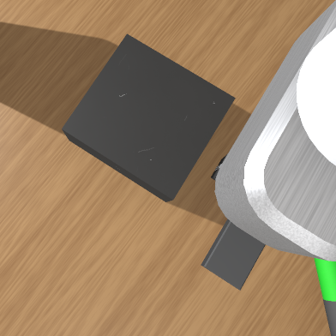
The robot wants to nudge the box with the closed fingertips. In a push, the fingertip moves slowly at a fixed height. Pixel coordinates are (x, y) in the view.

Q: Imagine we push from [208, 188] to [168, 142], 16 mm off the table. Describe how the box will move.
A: It slides along with almost no turn.
